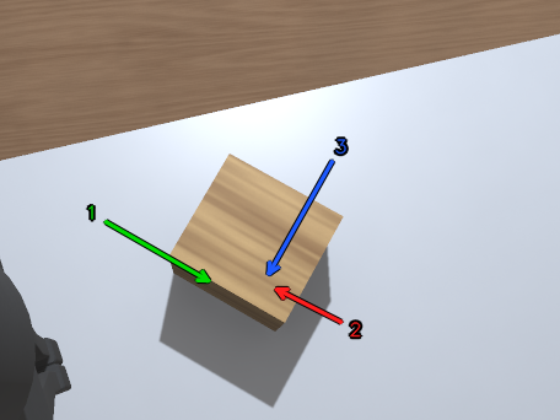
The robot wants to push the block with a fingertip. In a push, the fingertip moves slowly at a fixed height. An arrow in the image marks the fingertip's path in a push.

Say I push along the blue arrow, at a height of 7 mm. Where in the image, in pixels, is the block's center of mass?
[253, 246]

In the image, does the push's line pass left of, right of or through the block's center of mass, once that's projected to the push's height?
Right of it

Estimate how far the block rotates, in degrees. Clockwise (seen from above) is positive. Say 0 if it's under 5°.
46
